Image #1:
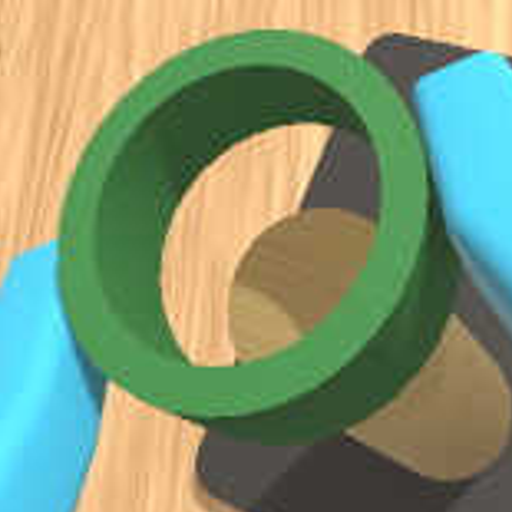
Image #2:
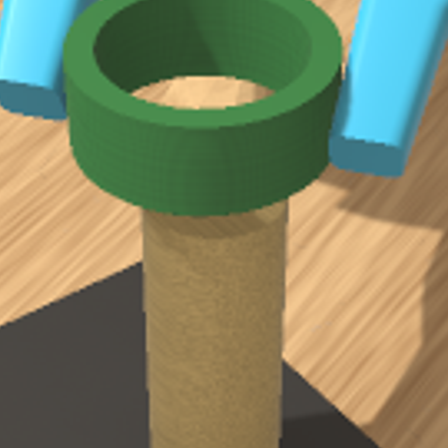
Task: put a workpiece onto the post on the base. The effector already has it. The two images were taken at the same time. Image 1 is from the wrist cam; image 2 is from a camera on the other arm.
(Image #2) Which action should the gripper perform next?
It's lined up and straight, so push it straight on.

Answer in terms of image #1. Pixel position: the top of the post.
(314, 299)

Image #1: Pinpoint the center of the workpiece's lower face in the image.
(285, 252)

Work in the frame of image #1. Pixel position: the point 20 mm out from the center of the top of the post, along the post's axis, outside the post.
(242, 239)

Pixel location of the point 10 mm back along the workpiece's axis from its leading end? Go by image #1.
(247, 218)

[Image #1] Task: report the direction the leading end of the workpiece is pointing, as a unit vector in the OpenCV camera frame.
[0.38, 0.51, 0.77]

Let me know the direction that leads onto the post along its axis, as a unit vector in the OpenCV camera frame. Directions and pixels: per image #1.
[0.38, 0.51, 0.77]

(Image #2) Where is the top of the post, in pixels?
(214, 191)

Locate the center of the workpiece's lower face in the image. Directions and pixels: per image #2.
(203, 134)

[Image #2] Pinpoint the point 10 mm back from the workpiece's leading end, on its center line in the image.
(202, 71)

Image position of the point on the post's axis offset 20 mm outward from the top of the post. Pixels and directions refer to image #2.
(214, 70)

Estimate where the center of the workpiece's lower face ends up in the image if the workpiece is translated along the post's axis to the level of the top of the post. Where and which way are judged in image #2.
(204, 196)

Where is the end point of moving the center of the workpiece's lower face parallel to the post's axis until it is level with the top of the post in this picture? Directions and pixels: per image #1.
(320, 282)

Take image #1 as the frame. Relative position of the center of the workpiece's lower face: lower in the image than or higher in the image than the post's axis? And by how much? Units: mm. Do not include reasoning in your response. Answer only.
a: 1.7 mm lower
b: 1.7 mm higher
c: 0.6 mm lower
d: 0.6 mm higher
b

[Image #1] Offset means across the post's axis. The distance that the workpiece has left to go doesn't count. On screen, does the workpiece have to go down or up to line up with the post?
Down
